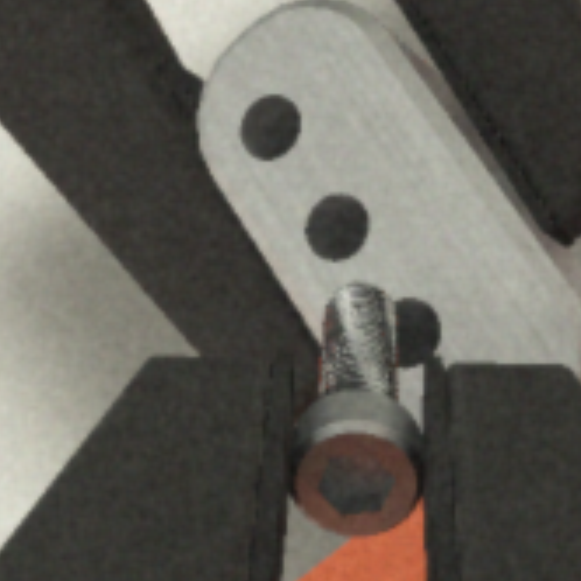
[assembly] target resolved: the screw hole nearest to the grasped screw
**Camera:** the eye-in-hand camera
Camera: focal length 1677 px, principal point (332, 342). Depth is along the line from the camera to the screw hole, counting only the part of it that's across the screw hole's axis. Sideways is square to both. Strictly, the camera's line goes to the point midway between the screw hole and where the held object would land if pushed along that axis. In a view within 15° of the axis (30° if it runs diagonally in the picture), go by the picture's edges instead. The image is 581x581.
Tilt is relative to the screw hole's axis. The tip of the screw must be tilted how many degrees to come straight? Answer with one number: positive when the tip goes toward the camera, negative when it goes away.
+34°
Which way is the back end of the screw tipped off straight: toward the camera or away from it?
The back end is tipped toward the camera.
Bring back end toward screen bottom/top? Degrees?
Toward screen top, 24°
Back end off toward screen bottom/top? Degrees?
Toward screen bottom, 24°
